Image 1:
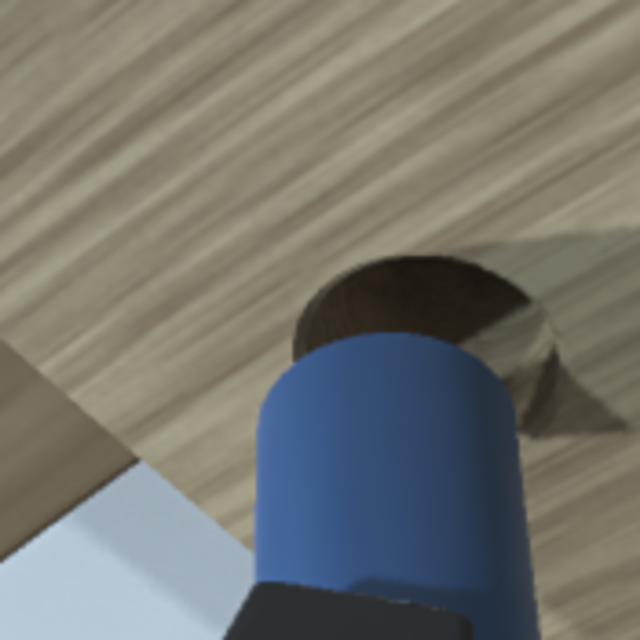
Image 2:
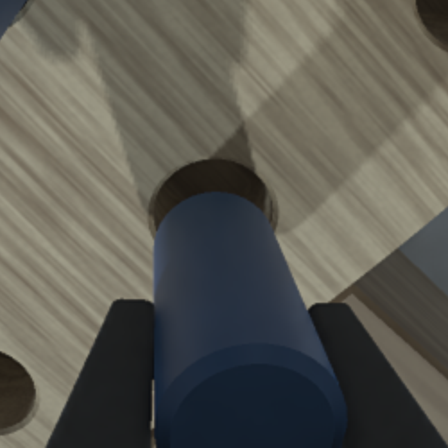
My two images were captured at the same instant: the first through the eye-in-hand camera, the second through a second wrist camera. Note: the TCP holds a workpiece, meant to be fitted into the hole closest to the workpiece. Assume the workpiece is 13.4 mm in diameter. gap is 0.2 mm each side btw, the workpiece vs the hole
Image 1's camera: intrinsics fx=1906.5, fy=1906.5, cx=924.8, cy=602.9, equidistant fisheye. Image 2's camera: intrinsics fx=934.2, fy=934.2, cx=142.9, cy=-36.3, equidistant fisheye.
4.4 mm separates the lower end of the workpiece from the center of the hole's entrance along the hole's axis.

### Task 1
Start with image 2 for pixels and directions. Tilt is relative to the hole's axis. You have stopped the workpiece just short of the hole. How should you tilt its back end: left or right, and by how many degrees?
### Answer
Left, 2°

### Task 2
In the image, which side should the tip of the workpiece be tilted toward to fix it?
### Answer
Right

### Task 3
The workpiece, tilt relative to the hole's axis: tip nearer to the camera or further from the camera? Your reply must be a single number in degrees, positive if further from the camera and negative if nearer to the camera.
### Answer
9

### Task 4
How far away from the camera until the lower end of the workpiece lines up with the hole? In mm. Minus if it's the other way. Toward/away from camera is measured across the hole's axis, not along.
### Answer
-1.7

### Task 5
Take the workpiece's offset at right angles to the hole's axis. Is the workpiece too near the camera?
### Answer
No
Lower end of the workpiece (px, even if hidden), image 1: [386, 417]
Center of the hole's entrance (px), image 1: [430, 365]
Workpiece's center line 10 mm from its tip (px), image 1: [392, 562]
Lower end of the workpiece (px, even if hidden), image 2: [214, 247]
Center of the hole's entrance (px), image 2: [213, 215]
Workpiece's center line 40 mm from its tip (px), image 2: [250, 422]
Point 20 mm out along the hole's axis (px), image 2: [222, 306]
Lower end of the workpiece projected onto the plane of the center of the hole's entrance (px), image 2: [212, 229]
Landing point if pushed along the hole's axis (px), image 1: [397, 361]

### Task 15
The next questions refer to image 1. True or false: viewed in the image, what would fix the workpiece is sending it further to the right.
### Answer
True

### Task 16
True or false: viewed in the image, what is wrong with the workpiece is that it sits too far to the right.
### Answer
False

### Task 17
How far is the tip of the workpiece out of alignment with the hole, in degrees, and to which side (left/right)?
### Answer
10 degrees, left
